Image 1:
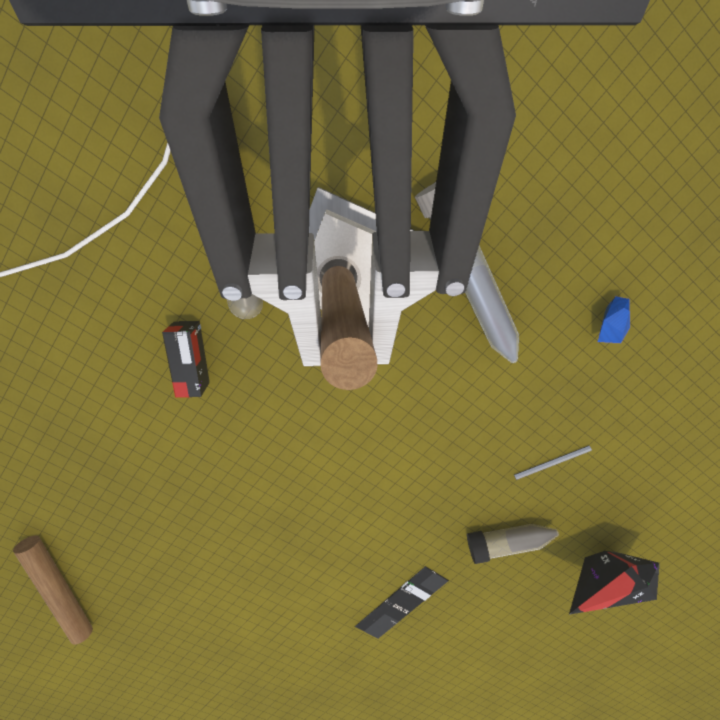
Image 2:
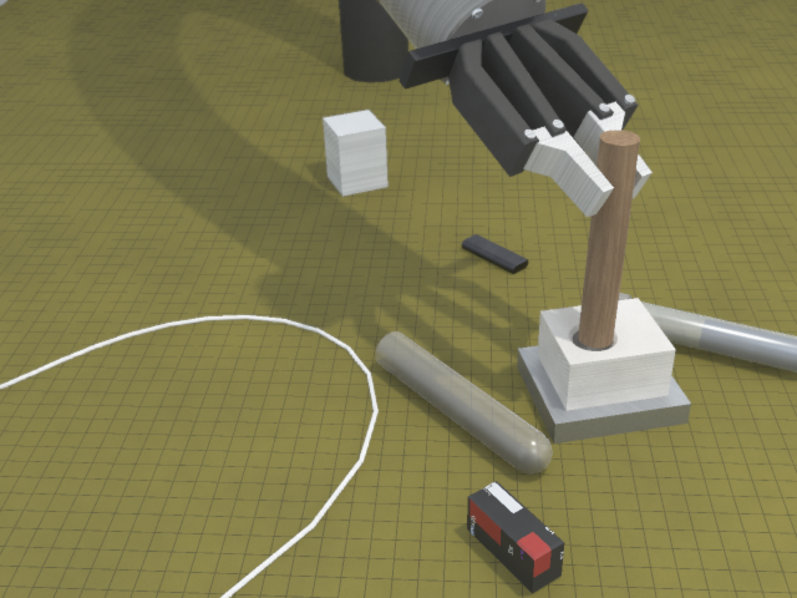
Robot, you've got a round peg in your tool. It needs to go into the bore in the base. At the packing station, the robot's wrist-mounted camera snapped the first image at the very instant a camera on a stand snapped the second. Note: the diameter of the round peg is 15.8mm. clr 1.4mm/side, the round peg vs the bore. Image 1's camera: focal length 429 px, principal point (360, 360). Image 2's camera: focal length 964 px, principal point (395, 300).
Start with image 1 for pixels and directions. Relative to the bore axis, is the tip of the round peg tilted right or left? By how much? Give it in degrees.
Left, 1°
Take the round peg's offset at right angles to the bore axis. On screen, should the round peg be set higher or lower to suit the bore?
higher
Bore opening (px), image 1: (338, 278)
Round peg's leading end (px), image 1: (338, 282)
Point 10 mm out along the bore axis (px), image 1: (338, 283)
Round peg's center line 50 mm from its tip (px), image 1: (342, 313)
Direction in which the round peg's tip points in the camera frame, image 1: [-0.08, -0.40, 0.91]
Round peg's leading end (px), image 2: (595, 338)
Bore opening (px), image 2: (593, 336)
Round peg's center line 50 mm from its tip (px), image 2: (607, 241)
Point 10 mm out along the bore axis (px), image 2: (594, 318)
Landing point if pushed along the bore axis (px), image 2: (595, 338)
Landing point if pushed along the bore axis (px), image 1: (338, 282)
